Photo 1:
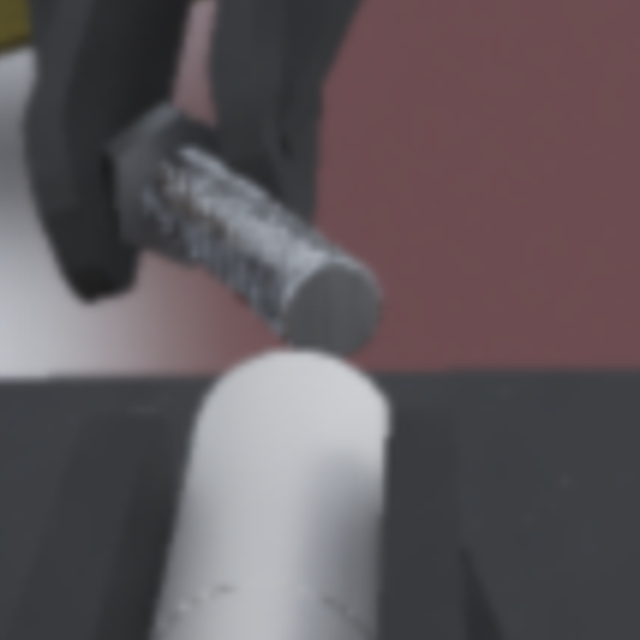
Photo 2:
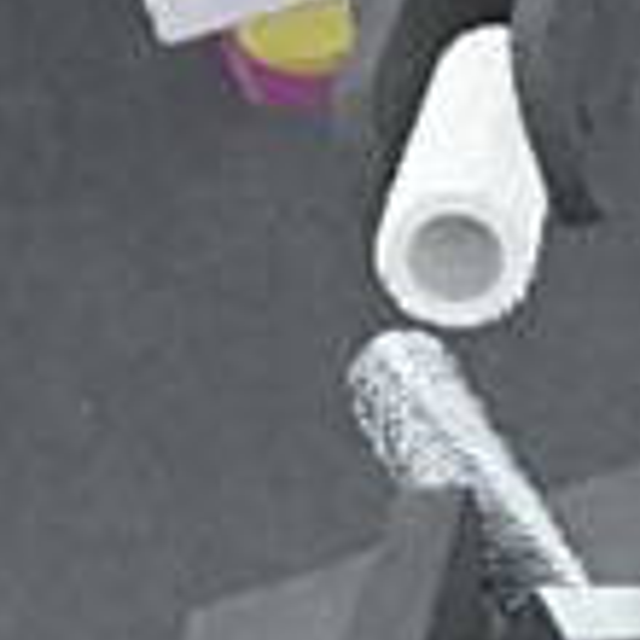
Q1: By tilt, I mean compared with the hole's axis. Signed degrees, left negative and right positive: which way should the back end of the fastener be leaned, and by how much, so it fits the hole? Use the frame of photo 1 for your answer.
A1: +20°
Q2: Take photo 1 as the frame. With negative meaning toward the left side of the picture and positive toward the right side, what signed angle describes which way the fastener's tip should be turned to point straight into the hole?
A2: -20°
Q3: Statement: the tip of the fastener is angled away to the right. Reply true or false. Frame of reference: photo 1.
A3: true
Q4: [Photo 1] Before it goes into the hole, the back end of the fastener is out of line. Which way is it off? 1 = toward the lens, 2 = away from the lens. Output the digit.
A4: 2
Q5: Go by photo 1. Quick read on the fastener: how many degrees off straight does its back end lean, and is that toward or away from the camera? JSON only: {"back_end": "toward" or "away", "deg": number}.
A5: {"back_end": "away", "deg": 9}
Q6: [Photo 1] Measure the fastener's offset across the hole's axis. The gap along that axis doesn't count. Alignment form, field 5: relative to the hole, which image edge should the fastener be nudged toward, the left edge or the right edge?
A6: Left edge
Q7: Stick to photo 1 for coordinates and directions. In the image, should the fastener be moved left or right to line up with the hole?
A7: Left
